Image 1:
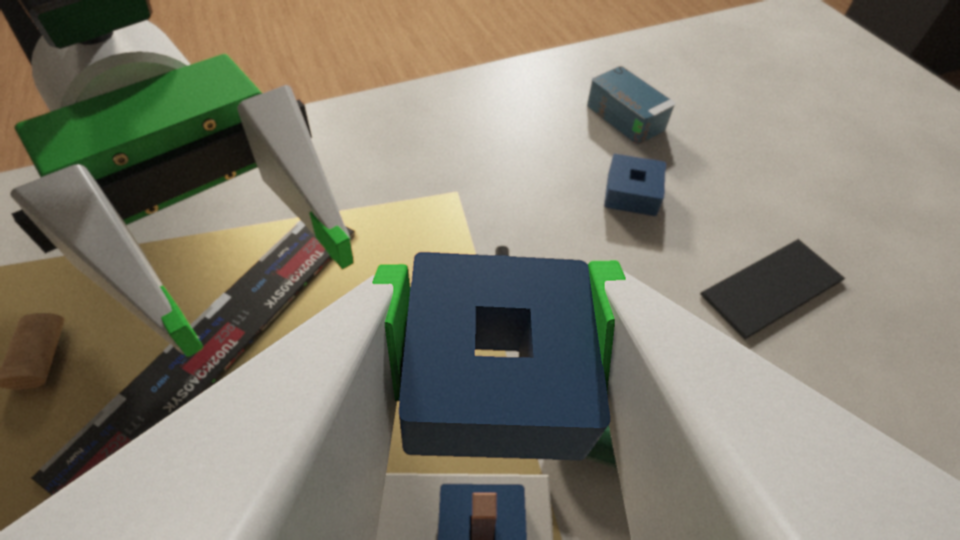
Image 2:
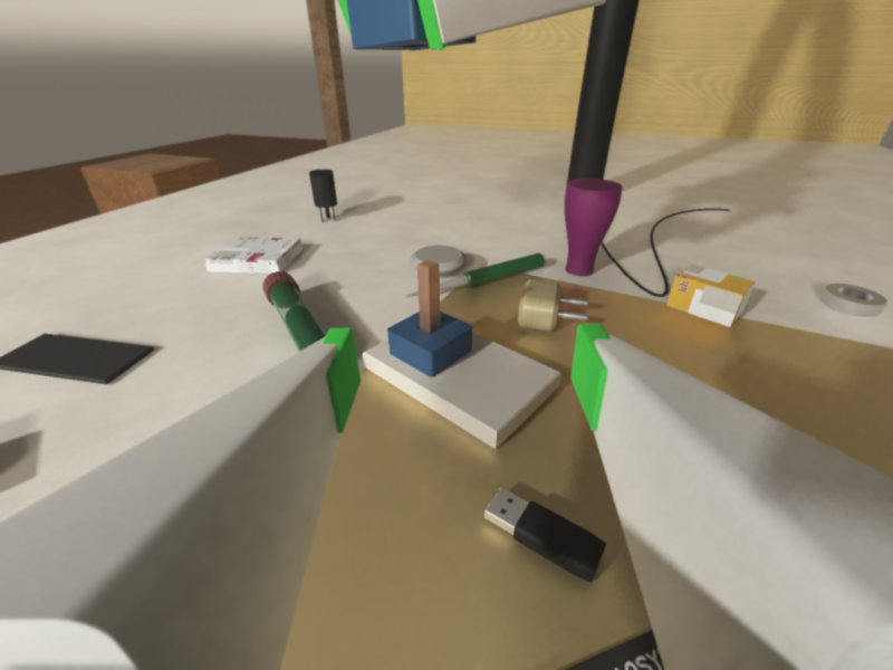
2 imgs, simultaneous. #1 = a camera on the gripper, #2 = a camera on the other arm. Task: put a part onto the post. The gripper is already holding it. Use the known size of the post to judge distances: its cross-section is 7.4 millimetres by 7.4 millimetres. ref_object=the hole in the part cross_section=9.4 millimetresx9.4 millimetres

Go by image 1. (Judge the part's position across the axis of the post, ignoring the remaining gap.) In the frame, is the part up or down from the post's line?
It's up from the line in the frame.

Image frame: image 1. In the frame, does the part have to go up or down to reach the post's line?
It has to go down in the frame.

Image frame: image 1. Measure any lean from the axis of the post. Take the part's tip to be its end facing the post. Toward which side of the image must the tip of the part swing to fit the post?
Right

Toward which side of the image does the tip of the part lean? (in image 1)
Left
